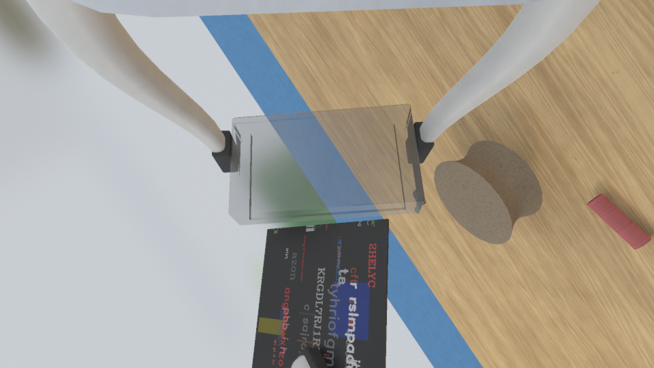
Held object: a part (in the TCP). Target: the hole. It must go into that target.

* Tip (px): (321, 224)
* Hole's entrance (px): (327, 214)
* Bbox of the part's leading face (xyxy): [269, 218, 385, 229]
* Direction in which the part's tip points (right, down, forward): [0.07, -0.96, 0.28]
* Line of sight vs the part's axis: 79°
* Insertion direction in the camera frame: [-0.05, -0.93, 0.36]
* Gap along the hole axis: 4 mm
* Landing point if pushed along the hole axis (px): (320, 213)
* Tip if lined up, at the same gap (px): (327, 224)
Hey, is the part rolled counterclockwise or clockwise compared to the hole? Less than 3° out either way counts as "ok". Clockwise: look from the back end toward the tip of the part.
Counterclockwise
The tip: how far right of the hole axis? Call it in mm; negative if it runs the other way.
-2
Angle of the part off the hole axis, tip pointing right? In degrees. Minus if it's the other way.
+7
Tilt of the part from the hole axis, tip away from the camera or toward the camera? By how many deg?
5° toward
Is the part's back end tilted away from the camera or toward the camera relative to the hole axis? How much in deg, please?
5° away
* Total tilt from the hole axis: 8°
